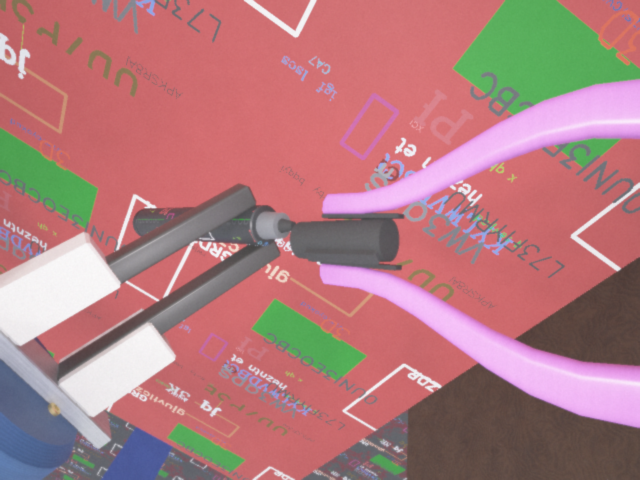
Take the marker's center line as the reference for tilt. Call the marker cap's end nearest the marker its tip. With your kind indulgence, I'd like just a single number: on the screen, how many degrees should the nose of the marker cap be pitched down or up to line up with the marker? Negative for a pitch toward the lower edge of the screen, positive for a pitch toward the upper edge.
+2.1°

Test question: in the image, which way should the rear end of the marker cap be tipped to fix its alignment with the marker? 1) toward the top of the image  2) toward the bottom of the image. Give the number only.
2

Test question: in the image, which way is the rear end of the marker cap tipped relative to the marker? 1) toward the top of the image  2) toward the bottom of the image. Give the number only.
1

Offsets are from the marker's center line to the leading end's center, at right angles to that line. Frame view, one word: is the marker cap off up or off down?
down

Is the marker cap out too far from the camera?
Yes
